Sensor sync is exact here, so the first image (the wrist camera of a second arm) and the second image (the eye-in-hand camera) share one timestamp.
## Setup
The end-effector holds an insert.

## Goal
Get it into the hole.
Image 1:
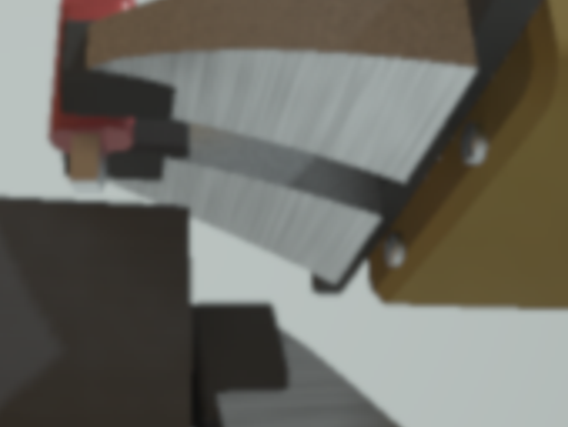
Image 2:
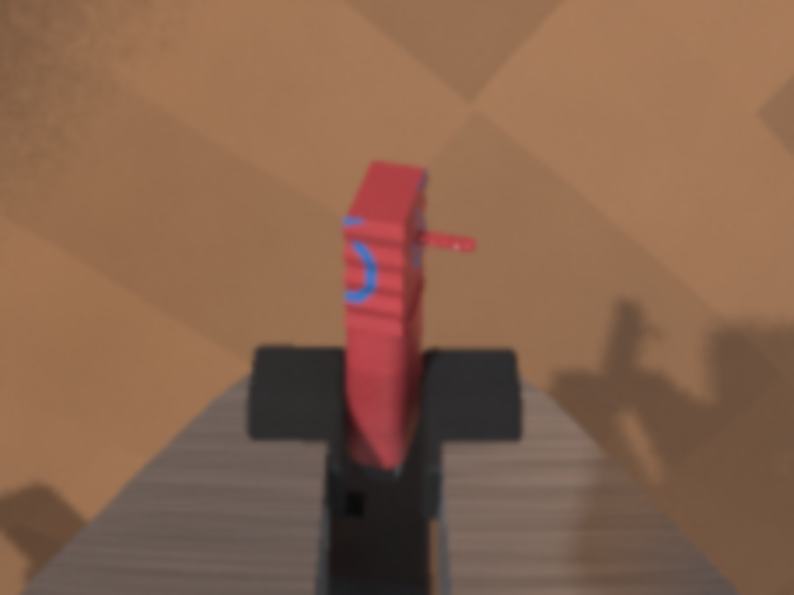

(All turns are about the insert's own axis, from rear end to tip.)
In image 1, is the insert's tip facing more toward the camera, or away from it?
toward

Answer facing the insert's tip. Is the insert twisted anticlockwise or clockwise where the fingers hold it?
anticlockwise
